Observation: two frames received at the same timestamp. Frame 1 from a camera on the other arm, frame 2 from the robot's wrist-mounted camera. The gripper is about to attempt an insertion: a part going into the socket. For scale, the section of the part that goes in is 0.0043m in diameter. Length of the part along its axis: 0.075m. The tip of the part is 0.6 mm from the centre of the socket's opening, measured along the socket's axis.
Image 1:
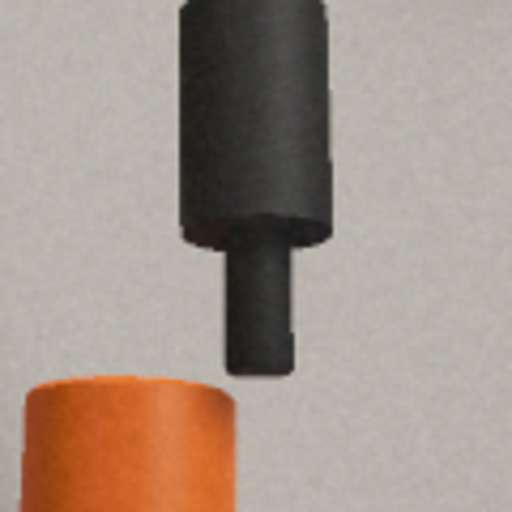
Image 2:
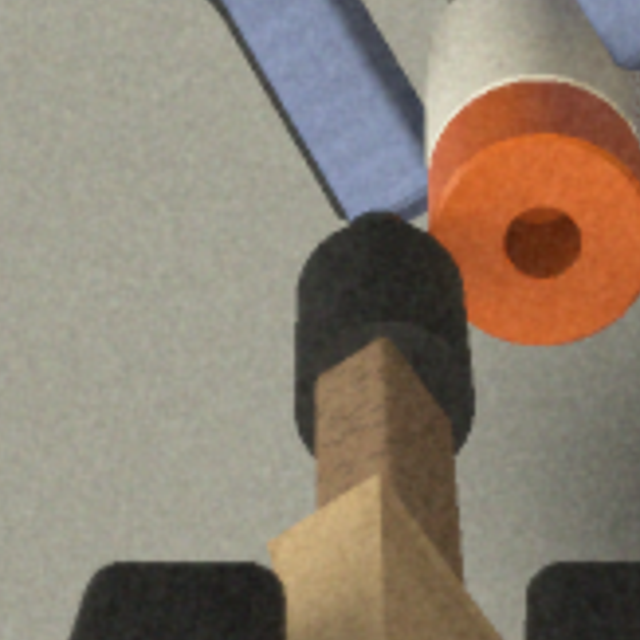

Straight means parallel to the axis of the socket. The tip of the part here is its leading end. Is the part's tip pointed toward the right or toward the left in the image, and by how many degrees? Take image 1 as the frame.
Toward the right, 2°
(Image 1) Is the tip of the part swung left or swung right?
It's swung right.
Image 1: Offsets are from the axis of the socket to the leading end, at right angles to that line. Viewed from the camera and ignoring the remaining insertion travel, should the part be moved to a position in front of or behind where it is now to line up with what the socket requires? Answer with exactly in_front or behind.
behind
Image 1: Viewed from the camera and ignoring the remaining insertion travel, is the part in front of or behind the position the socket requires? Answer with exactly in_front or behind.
in_front
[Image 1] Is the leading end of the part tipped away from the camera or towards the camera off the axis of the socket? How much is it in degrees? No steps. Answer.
0 degrees
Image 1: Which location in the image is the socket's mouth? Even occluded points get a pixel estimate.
[131, 395]
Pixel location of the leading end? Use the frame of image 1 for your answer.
[259, 372]
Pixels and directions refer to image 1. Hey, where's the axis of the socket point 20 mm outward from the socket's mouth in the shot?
[140, 103]
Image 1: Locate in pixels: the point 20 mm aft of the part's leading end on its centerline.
[253, 67]
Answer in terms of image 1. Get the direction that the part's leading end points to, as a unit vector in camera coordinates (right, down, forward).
[0.00, 0.96, -0.27]
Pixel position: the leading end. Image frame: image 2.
[378, 241]
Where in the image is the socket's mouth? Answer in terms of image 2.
[543, 243]
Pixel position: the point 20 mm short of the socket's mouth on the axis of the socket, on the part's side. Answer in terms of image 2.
[557, 386]
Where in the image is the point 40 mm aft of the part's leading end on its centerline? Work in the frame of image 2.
[389, 542]
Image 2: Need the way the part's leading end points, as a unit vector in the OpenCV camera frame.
[-0.02, -0.27, 0.96]
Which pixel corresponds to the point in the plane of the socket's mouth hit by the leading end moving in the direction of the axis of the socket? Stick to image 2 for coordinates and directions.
[378, 238]
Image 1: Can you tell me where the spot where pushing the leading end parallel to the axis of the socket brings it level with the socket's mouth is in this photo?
[259, 381]
